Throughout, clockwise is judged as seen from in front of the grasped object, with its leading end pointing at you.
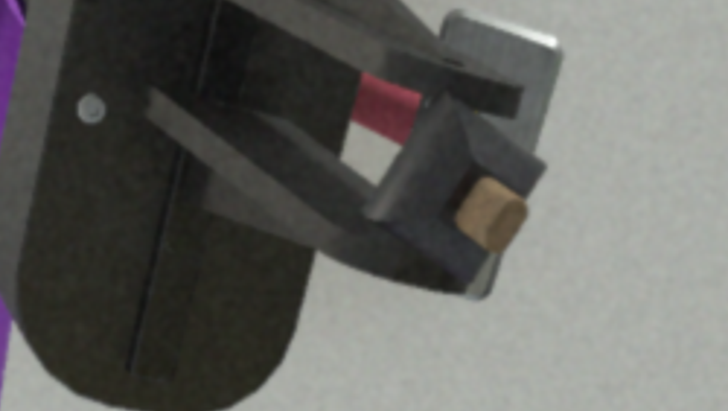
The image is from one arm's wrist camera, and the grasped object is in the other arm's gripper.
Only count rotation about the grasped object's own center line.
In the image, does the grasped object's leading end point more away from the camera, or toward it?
toward

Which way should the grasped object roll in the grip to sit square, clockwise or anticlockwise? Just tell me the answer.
anticlockwise
